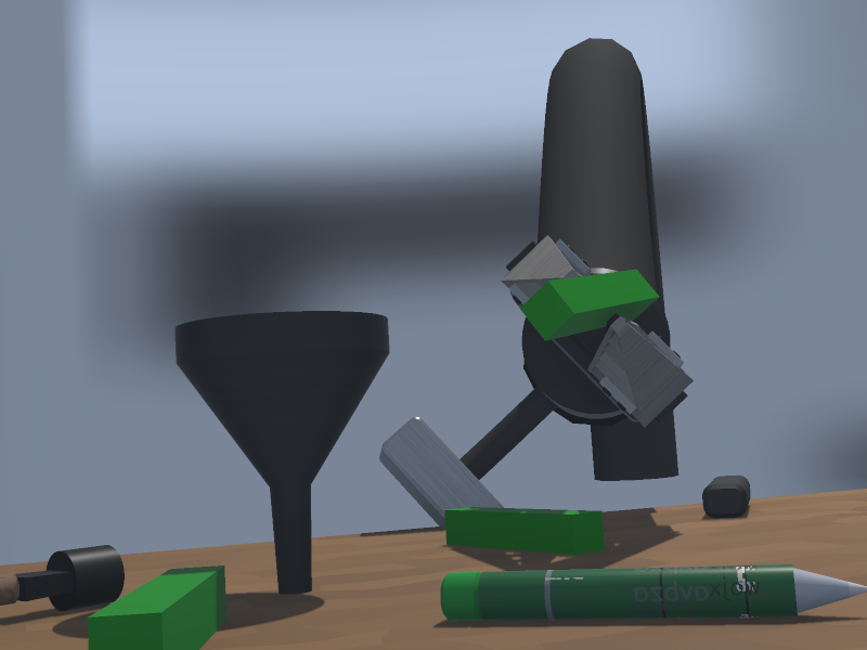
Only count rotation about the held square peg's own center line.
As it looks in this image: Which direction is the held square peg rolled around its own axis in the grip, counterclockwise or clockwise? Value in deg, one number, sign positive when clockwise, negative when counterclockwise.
3
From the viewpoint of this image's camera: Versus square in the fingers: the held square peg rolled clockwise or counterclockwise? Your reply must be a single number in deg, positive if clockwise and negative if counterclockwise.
3
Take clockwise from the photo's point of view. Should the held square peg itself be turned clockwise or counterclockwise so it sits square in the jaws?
counterclockwise
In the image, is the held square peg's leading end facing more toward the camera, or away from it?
toward
